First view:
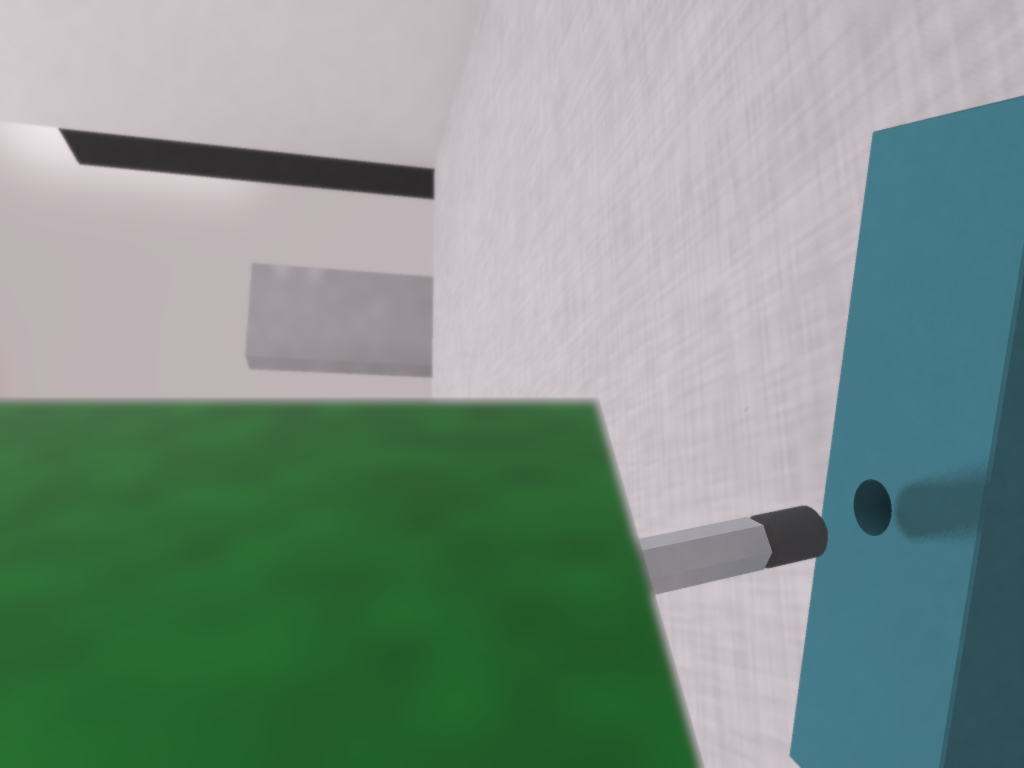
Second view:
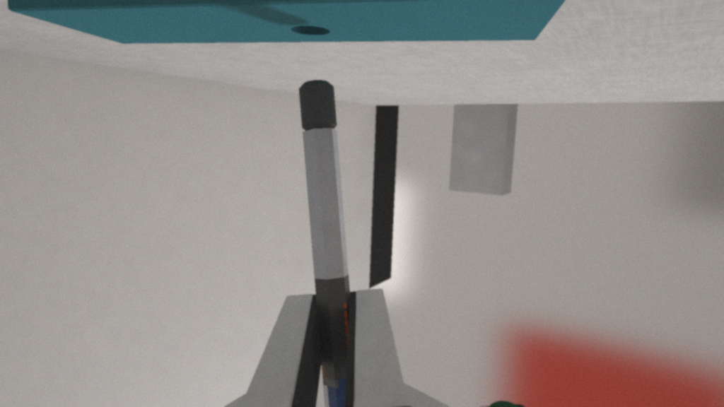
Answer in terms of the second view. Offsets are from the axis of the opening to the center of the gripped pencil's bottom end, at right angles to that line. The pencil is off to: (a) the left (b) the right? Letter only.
b
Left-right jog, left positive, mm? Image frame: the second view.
1.3 mm
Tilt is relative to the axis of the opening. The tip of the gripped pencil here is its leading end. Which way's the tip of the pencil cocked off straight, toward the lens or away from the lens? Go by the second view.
Away
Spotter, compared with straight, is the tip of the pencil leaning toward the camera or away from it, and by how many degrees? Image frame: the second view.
Away from the camera, 9.1°
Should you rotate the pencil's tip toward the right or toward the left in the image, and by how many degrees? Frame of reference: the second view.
Toward the right, 5.7°
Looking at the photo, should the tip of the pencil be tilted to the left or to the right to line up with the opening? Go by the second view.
To the right.
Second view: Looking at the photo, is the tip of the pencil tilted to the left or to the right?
To the left.
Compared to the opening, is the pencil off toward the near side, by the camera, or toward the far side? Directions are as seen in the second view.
Toward the near side, 3.7 mm.
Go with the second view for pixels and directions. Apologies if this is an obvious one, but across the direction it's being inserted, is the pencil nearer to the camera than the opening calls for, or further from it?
nearer
